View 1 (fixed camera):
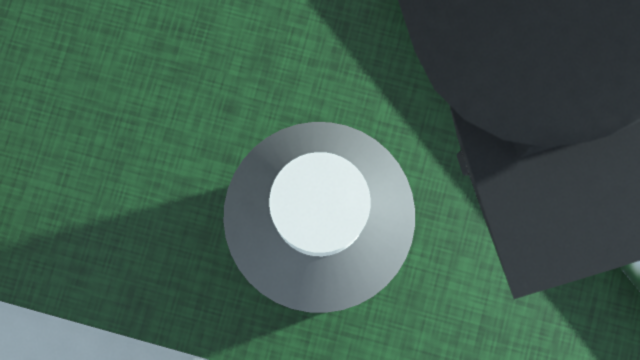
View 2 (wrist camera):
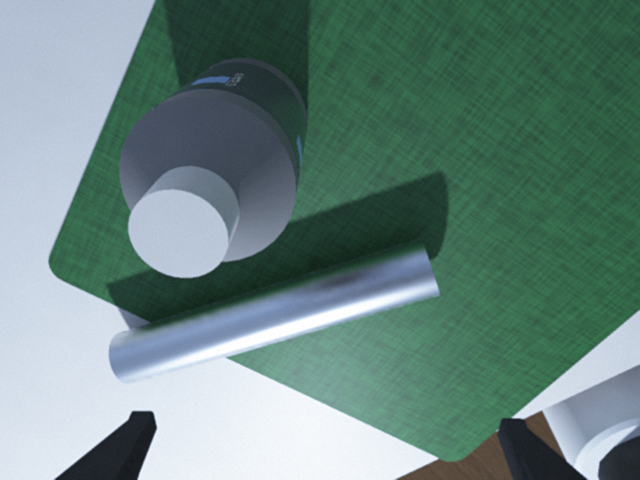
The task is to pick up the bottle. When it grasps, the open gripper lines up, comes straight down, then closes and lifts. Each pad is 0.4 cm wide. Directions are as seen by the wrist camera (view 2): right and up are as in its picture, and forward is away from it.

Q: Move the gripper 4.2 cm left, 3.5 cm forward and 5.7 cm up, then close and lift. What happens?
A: It's held firmly, and lifts cleanly.

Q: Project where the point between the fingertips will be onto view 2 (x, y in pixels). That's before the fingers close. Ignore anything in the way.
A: (196, 210)

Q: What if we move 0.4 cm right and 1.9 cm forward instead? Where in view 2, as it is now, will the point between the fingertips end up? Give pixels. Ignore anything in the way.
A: (340, 398)

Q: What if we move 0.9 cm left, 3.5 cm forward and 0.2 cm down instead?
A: (296, 389)

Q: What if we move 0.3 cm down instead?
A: (326, 435)

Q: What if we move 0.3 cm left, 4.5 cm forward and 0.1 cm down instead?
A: (314, 377)
